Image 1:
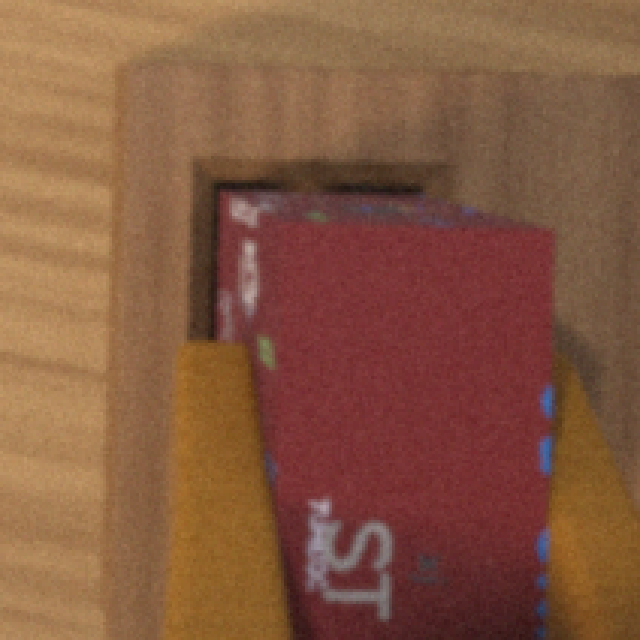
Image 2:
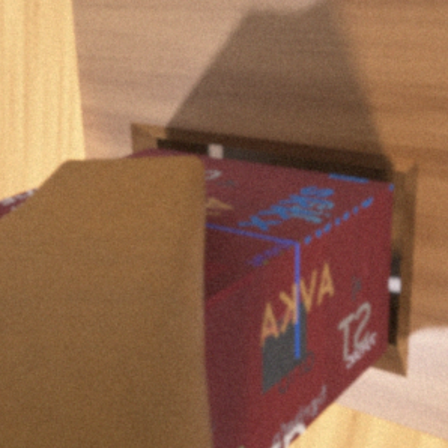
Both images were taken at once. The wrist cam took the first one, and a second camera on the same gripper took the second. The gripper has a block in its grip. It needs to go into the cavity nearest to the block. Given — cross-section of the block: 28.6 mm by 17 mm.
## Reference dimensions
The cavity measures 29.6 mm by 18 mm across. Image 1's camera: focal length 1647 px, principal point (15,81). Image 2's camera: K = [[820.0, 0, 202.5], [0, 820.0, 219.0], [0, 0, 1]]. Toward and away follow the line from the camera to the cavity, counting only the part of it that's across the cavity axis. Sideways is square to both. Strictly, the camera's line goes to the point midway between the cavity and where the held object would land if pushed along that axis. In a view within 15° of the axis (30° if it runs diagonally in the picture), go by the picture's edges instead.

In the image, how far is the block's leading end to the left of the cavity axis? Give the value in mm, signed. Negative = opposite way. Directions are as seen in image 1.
+0.1
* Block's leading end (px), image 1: (318,365)
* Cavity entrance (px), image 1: (318,360)
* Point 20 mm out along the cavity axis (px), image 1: (366,404)
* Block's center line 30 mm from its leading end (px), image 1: (396,438)
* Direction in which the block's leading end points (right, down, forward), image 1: [0.01, 0.01, 1.00]
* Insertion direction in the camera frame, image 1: [0.01, 0.01, 1.00]
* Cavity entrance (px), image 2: (259,240)
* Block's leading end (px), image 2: (261,242)
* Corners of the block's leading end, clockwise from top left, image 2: (150,147), (393,183), (387,350), (159,288)
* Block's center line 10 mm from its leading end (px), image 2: (204,275)
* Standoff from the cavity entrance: 0.2 mm
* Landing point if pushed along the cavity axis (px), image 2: (262,242)
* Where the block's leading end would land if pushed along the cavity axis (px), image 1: (317,364)
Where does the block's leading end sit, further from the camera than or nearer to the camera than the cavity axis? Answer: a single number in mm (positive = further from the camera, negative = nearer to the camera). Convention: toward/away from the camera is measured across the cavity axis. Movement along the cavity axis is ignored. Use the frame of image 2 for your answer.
-0.3
